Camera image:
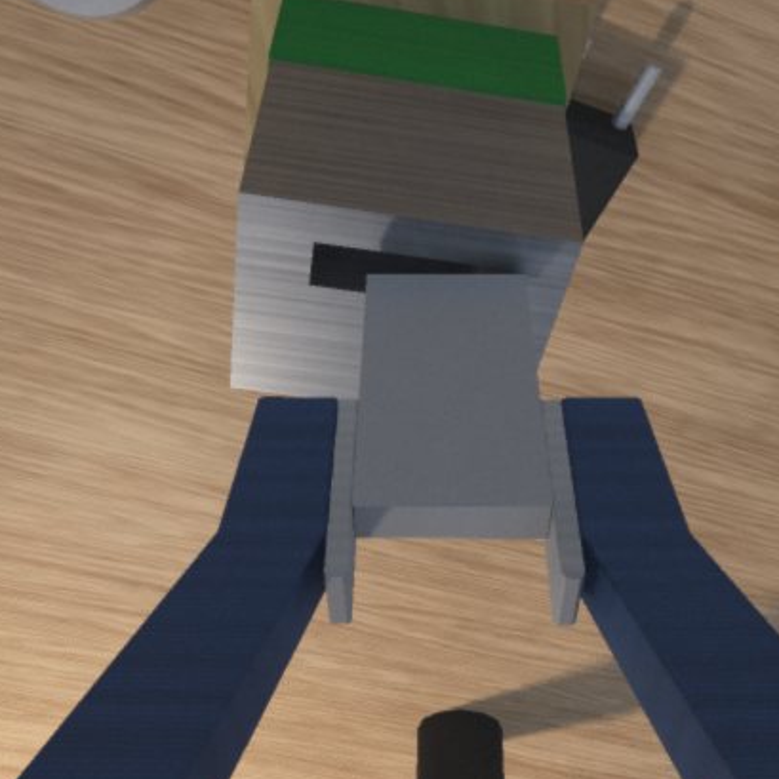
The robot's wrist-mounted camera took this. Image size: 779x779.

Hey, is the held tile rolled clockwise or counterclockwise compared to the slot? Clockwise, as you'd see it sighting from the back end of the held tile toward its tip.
Counterclockwise

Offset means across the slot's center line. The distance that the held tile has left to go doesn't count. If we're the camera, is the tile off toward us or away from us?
away from us

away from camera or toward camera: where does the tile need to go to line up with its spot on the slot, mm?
toward camera, 1 mm

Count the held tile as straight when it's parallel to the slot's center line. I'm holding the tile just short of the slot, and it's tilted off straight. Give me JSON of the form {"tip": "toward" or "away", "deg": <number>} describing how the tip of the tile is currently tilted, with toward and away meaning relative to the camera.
{"tip": "away", "deg": 3.0}

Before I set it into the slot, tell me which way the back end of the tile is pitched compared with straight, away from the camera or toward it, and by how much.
Toward the camera by 3.0°

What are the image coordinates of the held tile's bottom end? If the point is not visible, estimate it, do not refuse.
(445, 290)

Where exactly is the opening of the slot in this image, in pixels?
(395, 275)

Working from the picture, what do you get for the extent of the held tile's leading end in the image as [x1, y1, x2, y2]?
[366, 273, 525, 307]

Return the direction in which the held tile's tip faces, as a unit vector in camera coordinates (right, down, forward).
[0.01, -0.70, 0.71]

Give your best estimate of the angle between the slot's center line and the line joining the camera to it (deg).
39.9

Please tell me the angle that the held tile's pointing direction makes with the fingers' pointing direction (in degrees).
0.0

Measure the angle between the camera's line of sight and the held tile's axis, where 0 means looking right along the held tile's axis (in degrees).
37.7

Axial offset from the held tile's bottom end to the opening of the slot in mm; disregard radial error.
2 mm

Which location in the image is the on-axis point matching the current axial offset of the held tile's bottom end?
(394, 284)

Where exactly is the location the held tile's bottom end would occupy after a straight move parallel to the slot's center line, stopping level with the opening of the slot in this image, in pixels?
(445, 281)

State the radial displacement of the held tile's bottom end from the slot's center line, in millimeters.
7
